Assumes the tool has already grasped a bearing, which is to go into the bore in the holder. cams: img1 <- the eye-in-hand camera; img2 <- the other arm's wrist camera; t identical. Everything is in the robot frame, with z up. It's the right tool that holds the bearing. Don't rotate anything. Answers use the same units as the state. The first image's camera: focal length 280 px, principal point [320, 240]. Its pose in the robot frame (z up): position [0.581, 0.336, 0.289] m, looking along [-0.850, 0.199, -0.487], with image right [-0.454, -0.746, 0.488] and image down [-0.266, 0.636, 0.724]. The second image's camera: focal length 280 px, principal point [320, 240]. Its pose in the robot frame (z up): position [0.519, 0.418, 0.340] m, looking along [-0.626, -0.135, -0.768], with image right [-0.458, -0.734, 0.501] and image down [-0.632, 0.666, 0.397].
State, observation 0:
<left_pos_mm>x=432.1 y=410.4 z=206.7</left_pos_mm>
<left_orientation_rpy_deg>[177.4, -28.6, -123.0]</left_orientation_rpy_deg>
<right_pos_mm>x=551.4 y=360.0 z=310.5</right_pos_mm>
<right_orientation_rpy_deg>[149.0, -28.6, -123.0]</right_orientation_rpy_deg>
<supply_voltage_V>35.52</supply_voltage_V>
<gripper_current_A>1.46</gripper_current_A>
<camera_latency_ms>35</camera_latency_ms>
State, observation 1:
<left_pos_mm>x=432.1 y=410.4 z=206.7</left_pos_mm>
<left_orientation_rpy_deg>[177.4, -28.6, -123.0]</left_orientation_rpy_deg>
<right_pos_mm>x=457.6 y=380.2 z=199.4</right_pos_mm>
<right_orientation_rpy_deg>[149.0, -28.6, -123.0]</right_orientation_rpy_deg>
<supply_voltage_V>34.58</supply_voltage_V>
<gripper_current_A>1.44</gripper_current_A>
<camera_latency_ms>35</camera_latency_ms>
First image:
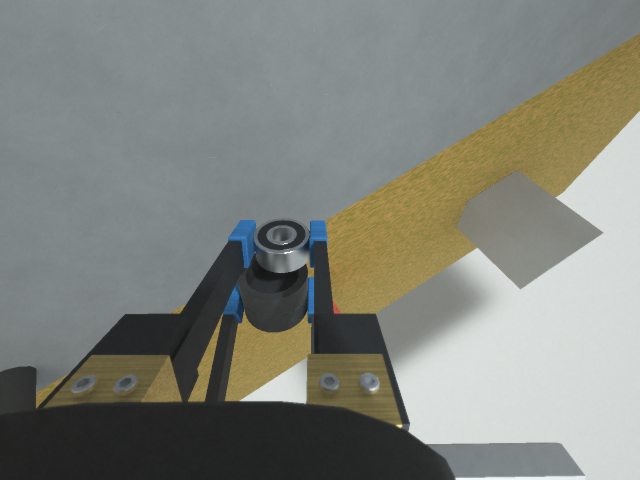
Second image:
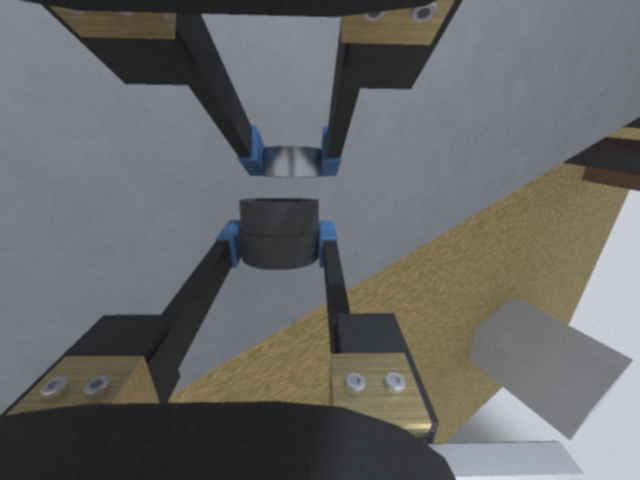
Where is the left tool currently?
x=432.1 y=410.4 z=206.7

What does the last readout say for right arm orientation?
[149.0, -28.6, -123.0]
